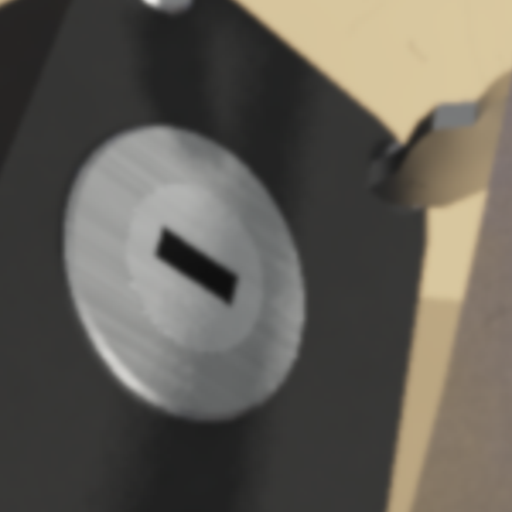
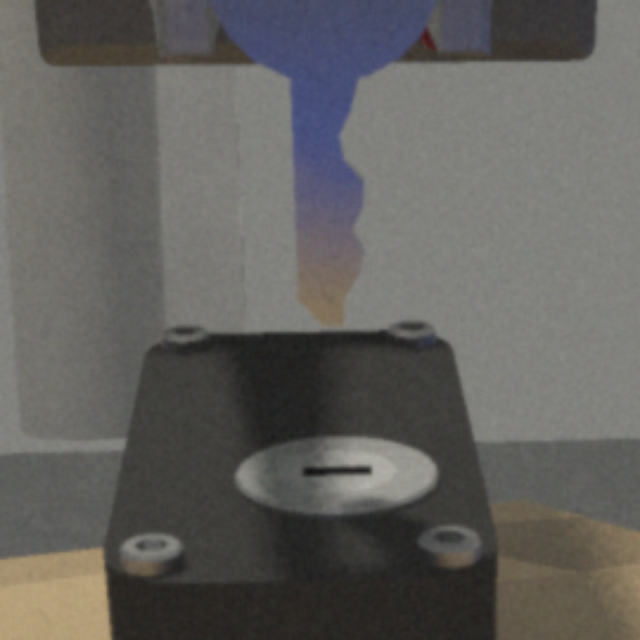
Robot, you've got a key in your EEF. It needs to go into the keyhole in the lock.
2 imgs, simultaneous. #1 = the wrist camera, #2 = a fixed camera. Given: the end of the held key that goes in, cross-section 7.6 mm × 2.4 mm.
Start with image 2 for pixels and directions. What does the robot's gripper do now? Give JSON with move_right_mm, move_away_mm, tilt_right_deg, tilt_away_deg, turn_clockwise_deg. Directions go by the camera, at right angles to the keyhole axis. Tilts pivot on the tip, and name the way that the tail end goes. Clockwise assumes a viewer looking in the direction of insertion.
{"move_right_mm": 0.0, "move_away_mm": 0.1, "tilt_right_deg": 0, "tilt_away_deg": 0, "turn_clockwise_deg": 0}
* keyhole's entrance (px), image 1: x=197, y=266
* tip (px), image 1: x=379, y=183
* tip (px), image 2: x=333, y=322
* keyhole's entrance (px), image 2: x=337, y=471
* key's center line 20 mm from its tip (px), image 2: x=328, y=139
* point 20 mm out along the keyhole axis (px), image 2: x=332, y=302
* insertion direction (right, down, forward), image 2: [0.00, 0.88, 0.48]
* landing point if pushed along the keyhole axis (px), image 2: x=337, y=471
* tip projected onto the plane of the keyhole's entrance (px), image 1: x=197, y=265
